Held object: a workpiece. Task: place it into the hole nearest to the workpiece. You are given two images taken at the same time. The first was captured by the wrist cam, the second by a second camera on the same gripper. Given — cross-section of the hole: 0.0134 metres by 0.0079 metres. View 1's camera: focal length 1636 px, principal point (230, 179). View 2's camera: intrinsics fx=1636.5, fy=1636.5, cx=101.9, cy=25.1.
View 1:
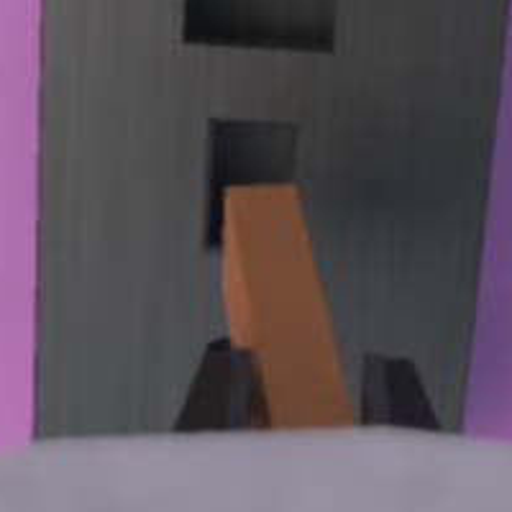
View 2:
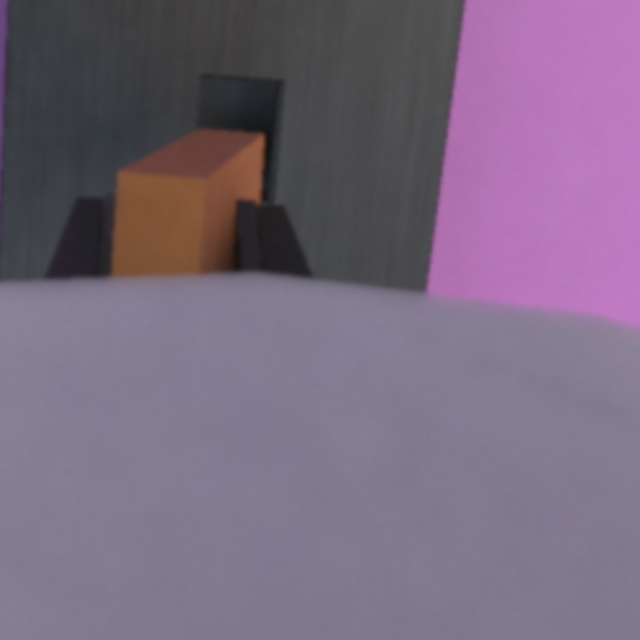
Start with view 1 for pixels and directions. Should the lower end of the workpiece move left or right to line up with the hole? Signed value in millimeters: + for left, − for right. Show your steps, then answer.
Tip at (257, 236), hole at (248, 189)
Gap along the axis ≈ 13.0 mm
Pushed straight in, it lands at (261, 192)
Its miss has a component of 12.5 px right
Scale that way ≈ 9.91 px/mm
Offset = 12.5 / 9.91 = 1.3 mm
Answer: 1.3
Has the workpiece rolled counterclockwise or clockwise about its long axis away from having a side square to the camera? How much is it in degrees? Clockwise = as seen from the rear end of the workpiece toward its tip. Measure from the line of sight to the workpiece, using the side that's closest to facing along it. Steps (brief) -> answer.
Across its tip, its midline runs from (224, 238) to (290, 235)
Square to the camera, that would run from (224, 243) to (290, 230)
So it's rolled about 12° clockwise
Answer: Clockwise, 12 deg
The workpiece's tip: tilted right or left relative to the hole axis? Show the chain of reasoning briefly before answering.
Tip at (257, 236)
20 mm back along its center line: (288, 382)
If it were straight, that would be at (250, 321)
The difference has a component of 43.8 px right
At about 12.1 px/mm, that's 43.8 / 12.1 = 3.6 mm
Its rear end leans asin(3.6 / 20) = 10° that way, so its tip points left
Answer: Left
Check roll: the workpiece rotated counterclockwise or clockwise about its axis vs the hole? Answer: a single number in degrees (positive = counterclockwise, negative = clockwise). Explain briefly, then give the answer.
Across its tip, its midline runs from (224, 238) to (290, 235)
Matched to the hole, that would run from (224, 237) to (290, 236)
So it's rolled about 2° counterclockwise
Answer: 2
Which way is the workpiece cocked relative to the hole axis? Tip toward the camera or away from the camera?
Toward
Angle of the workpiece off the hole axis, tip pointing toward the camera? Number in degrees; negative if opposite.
17
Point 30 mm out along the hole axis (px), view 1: (236, 304)
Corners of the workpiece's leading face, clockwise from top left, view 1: (226, 187), (294, 184), (287, 284), (222, 287)
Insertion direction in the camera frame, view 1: [0.04, -0.31, 0.95]
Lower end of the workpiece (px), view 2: (227, 192)
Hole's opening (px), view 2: (235, 142)
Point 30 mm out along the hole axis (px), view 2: (247, 278)
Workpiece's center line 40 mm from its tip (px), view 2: (158, 256)
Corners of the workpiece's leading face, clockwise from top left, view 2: (198, 128), (263, 134), (256, 257), (191, 251)
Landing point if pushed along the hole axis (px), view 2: (223, 140)
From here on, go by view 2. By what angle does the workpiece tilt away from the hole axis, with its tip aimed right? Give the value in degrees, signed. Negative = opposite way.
7
